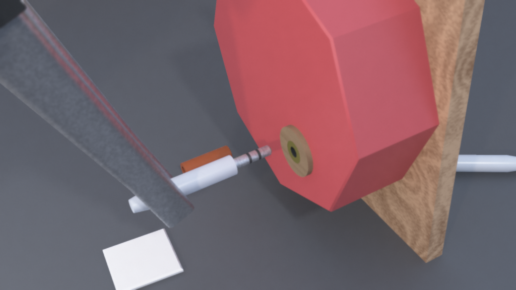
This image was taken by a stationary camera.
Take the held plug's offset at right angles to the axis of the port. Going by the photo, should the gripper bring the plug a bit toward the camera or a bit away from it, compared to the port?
A bit toward the camera, 5 mm.
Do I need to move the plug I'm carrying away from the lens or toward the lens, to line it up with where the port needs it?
I need to move it toward the lens.
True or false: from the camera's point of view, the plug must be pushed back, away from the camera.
False
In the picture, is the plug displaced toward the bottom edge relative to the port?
No
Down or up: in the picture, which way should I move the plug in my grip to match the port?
down
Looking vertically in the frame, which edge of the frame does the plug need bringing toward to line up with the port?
The bottom edge
